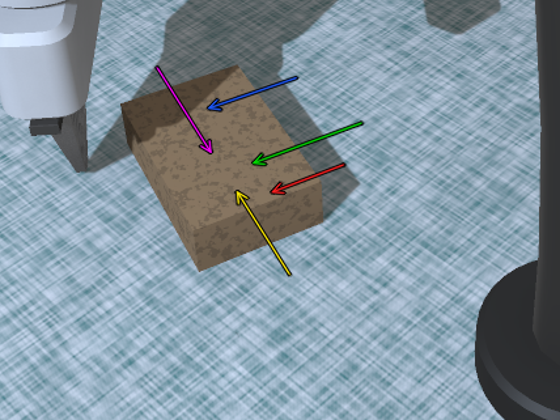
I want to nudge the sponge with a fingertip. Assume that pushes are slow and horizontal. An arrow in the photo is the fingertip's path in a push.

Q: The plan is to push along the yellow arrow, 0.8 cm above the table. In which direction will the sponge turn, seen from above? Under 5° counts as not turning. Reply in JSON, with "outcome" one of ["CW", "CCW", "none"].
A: {"outcome": "none"}
